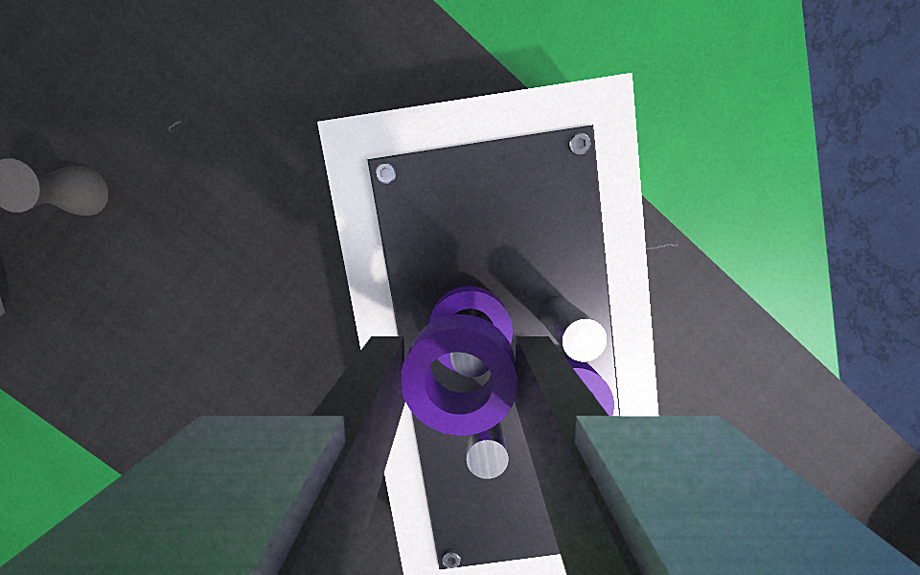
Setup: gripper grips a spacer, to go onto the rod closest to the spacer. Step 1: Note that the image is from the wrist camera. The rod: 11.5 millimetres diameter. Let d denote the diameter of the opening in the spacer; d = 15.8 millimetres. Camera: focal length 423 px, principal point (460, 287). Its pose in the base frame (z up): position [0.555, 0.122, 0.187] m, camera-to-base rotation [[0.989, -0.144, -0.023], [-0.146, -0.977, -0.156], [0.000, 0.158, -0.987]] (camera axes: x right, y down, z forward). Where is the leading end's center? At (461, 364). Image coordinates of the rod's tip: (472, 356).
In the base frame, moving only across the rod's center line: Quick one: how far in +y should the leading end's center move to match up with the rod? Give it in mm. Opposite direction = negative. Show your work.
Move right ≈ 2.8 mm, along [1.00, -0.10, 0.00]
Move away from the camera ≈ -0.6 mm, along [-0.10, -1.00, 0.00]
y: 2.8 × -0.1 + -0.6 × -1.0 = 0.3 mm
Answer: +0.3
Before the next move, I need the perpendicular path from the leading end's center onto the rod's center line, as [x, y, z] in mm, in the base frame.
[2.9, 0.3, 0.0]
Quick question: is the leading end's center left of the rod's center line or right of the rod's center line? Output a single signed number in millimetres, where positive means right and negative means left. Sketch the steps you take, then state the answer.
Leading end at (461, 364), rod at (472, 356)
Gap along the axis ≈ 4.2 mm
Pushed straight on, it lands at (461, 359)
Its miss has a component of 10.7 px left
Scale that way ≈ 3.8 px/mm
Offset = 10.7 / 3.8 = 2.8 mm
Answer: -2.8
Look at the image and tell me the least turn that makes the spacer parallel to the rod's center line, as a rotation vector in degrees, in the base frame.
[-5, 5, 0]
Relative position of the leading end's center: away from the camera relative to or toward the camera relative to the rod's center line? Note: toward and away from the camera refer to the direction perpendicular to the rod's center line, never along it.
away
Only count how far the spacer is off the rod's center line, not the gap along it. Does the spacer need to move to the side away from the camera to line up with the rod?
No
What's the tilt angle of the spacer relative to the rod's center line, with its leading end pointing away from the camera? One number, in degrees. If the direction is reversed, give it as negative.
-6
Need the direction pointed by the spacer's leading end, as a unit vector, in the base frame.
[0.09, 0.09, -0.99]
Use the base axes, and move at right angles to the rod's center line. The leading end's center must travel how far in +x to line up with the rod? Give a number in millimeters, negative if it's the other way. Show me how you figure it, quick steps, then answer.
Move right ≈ 2.8 mm, along [1.00, -0.10, 0.00]
Move away from the camera ≈ -0.6 mm, along [-0.10, -1.00, 0.00]
x: 2.8 × 1.0 + -0.6 × -0.1 = 2.9 mm
Answer: +2.9
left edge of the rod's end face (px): (450, 357)
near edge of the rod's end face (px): (471, 335)
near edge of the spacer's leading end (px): (458, 314)
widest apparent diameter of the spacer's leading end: 106 px
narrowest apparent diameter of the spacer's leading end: 97 px
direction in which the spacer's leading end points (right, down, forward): [0.07, -0.26, 0.96]
